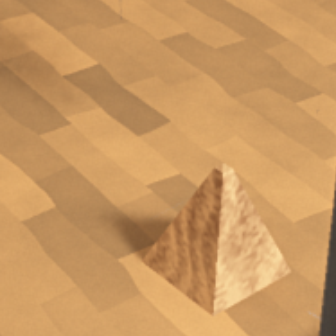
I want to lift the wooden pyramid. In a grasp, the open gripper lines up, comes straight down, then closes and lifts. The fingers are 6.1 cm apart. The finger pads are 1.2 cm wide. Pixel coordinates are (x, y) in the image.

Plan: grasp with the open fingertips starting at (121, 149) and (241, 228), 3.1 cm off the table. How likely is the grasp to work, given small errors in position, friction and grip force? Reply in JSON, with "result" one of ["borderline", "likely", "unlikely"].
{"result": "likely"}
